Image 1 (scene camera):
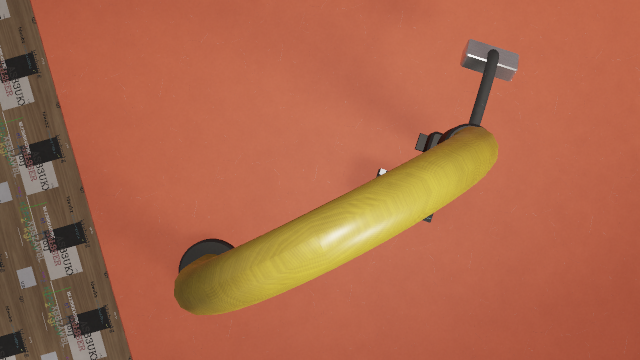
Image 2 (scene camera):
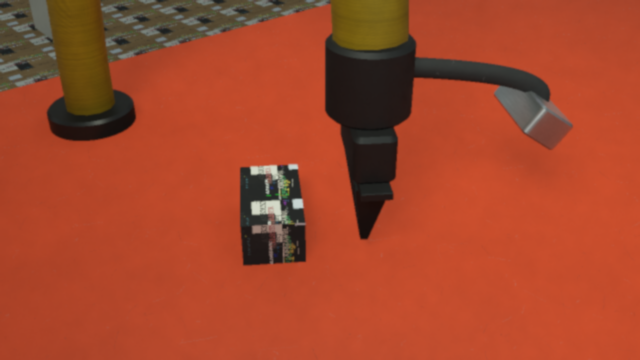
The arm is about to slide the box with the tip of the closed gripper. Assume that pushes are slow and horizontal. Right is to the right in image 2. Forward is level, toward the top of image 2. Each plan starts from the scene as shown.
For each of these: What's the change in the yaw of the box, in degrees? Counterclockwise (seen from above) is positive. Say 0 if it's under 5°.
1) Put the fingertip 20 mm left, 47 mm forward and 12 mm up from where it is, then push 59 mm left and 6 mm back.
18
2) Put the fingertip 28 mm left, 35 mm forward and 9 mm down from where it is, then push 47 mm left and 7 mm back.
0
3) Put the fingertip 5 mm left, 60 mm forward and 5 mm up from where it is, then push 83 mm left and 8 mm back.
38
